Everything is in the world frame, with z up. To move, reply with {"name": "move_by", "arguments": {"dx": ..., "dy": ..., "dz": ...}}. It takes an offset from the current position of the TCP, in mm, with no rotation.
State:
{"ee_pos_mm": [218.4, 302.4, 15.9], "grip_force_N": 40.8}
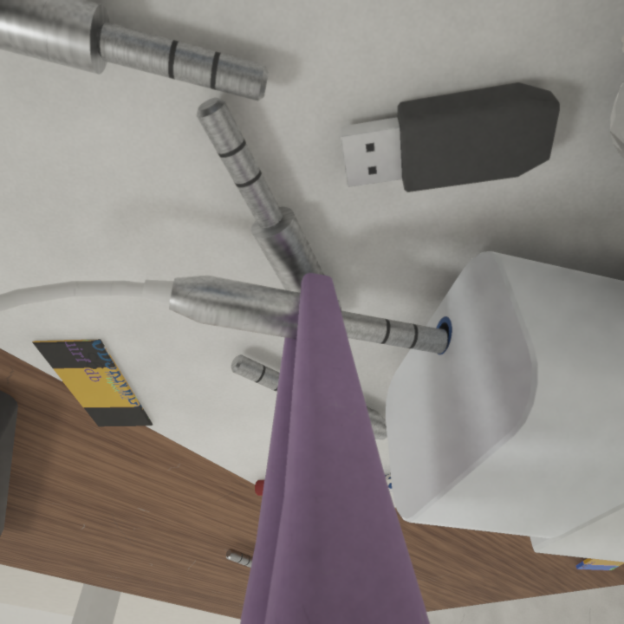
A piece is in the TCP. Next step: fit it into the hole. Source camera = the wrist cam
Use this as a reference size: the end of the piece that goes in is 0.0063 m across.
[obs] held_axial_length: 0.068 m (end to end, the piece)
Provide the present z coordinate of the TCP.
15.9 mm
